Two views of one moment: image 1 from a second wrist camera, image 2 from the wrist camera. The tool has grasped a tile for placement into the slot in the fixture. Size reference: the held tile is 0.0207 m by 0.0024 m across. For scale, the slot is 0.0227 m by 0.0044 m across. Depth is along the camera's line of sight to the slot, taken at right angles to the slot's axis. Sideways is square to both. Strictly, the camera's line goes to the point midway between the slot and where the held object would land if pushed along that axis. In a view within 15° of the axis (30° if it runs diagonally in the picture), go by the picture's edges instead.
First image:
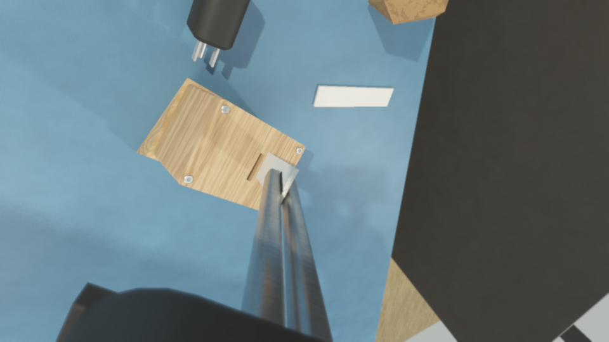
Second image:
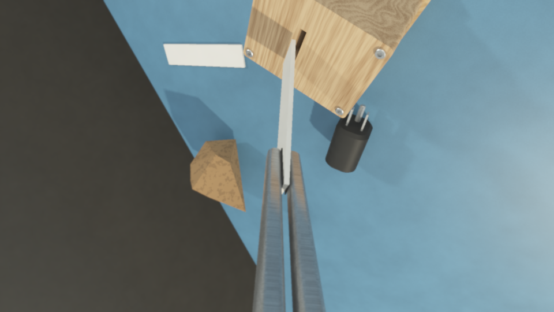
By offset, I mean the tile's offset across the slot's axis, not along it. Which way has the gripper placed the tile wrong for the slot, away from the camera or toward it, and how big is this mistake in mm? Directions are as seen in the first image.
Away from the camera, 2 mm.

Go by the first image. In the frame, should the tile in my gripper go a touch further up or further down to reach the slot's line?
down

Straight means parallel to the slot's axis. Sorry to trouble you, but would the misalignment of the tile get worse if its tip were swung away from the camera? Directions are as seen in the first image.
Yes

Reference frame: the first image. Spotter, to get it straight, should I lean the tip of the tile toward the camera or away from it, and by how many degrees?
Toward the camera, 28°
